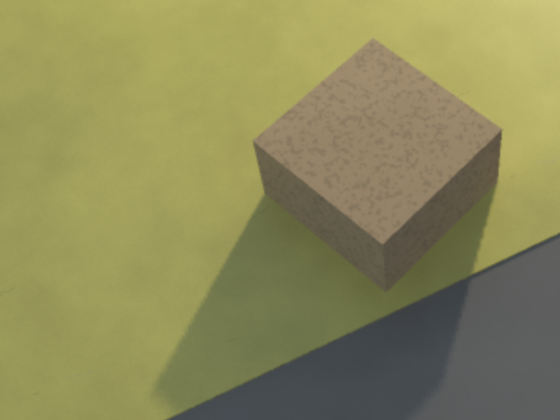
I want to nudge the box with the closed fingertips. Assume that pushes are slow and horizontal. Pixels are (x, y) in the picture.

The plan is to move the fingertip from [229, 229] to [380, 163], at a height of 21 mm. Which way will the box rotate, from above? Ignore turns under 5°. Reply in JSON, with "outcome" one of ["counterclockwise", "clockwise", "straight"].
{"outcome": "straight"}

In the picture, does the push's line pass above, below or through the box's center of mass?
Through it

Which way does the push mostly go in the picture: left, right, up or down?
right
